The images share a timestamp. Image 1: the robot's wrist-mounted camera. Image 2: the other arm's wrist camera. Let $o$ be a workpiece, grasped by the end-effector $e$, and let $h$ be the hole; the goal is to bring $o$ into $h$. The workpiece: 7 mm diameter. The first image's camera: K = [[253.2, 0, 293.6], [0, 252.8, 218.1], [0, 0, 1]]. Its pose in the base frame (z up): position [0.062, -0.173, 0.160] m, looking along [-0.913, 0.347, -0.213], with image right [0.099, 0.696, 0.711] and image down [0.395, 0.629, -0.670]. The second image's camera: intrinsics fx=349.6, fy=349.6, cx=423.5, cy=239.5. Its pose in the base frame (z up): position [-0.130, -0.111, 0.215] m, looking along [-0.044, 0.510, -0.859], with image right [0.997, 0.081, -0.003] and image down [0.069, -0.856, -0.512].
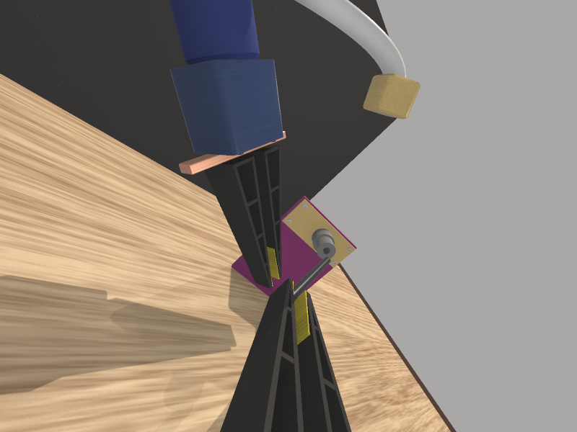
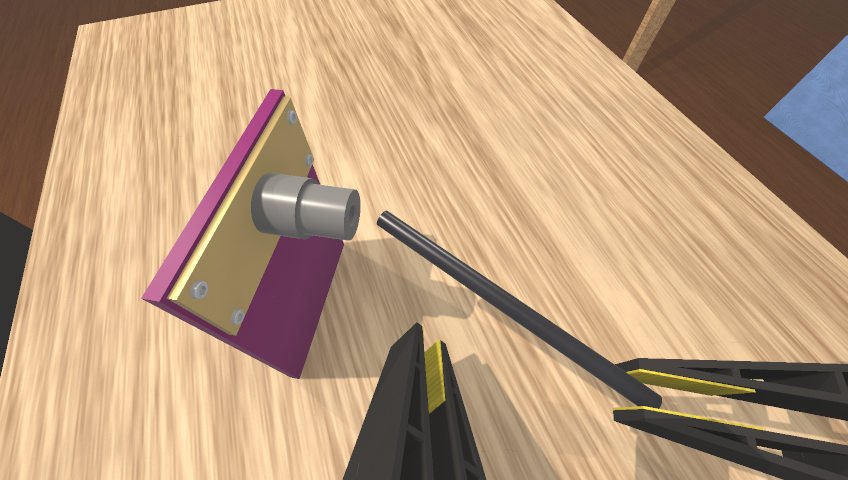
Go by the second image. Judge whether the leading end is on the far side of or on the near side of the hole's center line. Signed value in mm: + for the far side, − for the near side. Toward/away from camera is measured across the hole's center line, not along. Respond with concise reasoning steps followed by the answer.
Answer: The second image: leading end at (382, 217), hole at (352, 215)
The first image: leading end at (327, 260), hole at (326, 251)
Let g be the gap along the axis, d the offset away from the second image's camera, and s the offset downward in the second image
s ≈ -0.5 mm
In the second image it looks 11.5 mm out along the axis: 0.96 g + 0.29 d = 11.5
In the first image it looks 8.9 mm out along the axis: 0.48 g + 0.75 d - 0.46 s = 8.9
Solving: g = 10.5 mm, d = 4.8 mm
Answer: 4.8
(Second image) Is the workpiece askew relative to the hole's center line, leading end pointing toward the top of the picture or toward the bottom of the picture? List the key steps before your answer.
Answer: Leading end at (382, 217)
50 mm back along its center line: (489, 291)
If it were straight, that would be at (509, 235)
The difference has a component of 56.0 px toward the bottom of the picture
At about 2.67 px/mm, that's 56.0 / 2.67 = 21.0 mm
Its tail end leans asin(21.0 / 50) = 25° that way, so its leading end points toward the top of the picture
Answer: Up
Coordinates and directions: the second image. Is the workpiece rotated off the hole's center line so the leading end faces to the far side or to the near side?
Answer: Far side
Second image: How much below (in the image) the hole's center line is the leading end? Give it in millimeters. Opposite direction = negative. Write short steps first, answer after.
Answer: Leading end at (382, 217), hole at (352, 215)
Gap along the axis ≈ 10.6 mm
Pushed straight in, it lands at (356, 214)
Its miss has a component of 1.4 px toward the top of the picture
Scale that way ≈ 2.55 px/mm
Offset = 1.4 / 2.55 = 0.5 mm
Answer: -0.5
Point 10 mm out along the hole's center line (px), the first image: (327, 255)
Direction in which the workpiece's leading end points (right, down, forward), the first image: [0.34, -0.06, 0.94]
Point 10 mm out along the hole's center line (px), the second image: (378, 218)
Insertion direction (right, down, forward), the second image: [-0.99, -0.14, 0.09]
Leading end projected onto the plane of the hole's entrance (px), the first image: (325, 255)
